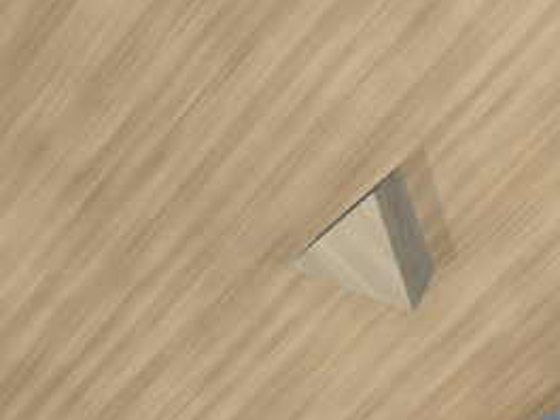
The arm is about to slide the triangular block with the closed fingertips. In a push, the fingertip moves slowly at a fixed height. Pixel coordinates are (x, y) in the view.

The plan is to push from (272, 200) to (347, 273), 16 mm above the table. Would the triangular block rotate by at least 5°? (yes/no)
yes
